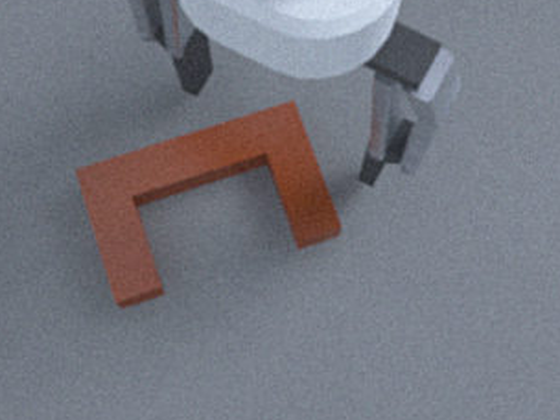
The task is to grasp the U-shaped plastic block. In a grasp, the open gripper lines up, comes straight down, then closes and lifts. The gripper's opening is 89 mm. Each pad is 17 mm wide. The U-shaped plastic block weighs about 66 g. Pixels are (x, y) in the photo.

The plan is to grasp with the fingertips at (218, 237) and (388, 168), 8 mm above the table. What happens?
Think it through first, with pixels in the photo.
Way in: clear.
The fingers overlap it by 9 mm from their tips.
Width at the pads: 21 mm
Once gripped, the pads press on it head-on.
Weight: about 66 g
Center of mass: (204, 189), 49 mm horizontally from the middle of where it's gripped
The pads can hold that.
Answer: It's held firmly, and lifts cleanly.
